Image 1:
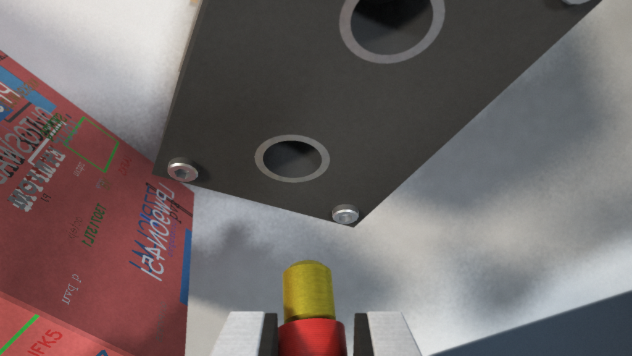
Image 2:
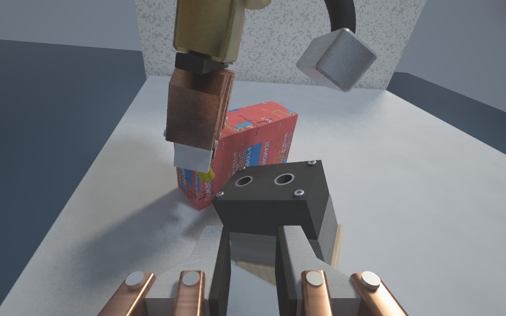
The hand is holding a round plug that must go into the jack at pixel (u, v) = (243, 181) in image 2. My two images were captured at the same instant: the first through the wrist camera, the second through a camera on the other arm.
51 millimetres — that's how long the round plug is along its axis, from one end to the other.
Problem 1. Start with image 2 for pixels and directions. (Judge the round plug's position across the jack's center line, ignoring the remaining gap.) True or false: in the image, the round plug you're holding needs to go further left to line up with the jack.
False
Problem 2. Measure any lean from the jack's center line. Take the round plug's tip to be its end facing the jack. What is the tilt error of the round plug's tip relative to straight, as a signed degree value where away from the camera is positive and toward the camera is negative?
+3.4°
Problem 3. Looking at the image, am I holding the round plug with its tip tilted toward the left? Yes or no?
No
